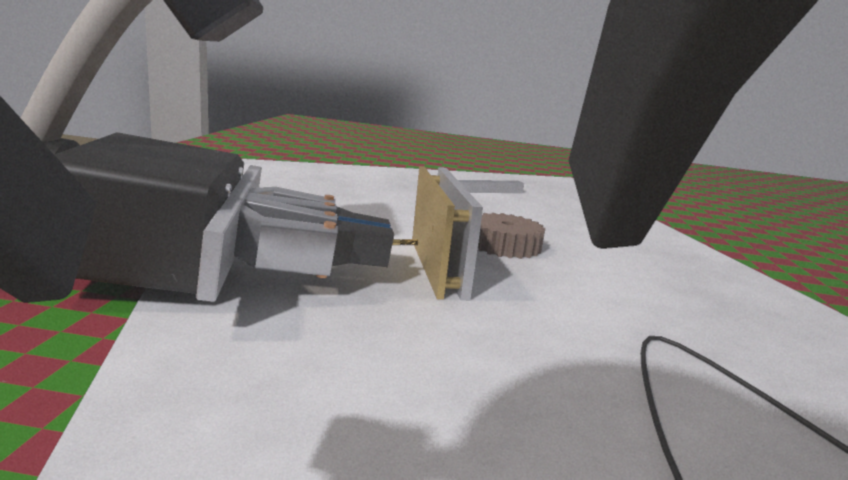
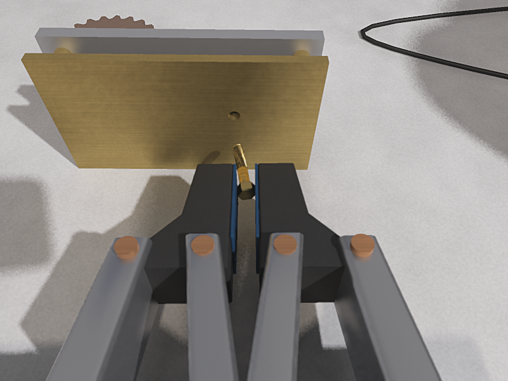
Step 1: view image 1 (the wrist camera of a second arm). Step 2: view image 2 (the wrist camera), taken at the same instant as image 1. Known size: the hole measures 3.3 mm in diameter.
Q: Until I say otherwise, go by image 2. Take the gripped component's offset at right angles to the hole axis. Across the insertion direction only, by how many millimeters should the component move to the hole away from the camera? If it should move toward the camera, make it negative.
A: -6 mm
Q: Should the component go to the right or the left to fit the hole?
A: It should go to the left.
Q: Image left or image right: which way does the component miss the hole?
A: Image right
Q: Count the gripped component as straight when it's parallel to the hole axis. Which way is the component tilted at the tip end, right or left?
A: Left
